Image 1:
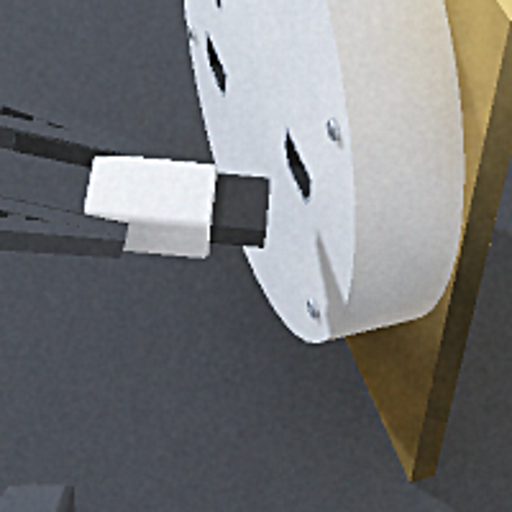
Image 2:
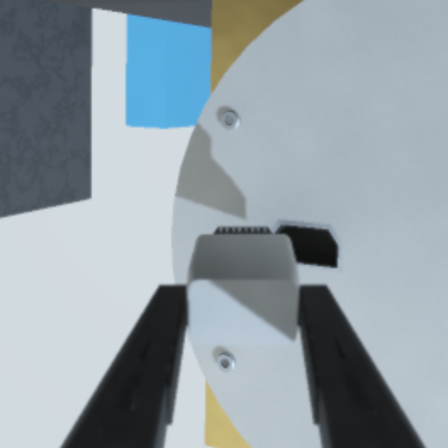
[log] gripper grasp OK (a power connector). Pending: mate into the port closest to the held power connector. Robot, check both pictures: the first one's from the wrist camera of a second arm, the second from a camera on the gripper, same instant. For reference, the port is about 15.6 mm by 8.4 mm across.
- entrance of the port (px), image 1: (297, 168)
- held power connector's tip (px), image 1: (267, 216)
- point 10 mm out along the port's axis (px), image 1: (253, 177)
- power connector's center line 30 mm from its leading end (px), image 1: (125, 202)
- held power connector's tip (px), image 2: (242, 245)
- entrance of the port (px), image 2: (303, 245)
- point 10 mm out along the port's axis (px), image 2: (290, 256)
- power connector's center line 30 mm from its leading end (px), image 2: (242, 295)
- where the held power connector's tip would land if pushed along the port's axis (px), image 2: (259, 235)
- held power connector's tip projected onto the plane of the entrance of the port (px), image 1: (313, 206)
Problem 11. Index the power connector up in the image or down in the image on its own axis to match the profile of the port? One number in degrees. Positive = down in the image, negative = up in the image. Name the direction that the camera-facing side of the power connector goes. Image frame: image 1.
1
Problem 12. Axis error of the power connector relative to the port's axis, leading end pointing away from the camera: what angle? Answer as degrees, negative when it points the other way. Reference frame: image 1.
-13
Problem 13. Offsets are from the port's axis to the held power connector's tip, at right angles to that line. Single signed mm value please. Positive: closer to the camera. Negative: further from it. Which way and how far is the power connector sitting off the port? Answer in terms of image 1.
6
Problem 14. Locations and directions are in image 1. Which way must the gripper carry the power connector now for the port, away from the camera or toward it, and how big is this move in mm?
Away from the camera, 6 mm.
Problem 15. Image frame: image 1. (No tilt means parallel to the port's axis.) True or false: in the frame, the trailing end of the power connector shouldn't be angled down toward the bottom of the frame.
False
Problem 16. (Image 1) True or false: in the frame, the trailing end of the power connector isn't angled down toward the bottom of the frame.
True
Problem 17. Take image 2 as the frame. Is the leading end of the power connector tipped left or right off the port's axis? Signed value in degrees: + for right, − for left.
-22
